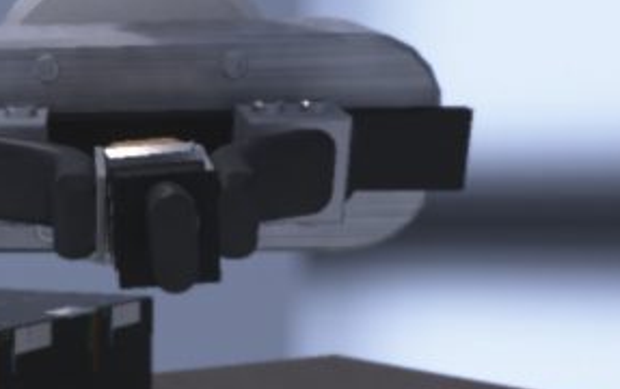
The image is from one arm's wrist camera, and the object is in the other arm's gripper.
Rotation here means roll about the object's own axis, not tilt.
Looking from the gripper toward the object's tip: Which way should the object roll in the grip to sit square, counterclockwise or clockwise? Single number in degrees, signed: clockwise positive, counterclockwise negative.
-4
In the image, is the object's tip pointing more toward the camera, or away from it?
toward
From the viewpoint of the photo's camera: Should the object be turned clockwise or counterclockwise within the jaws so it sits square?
clockwise
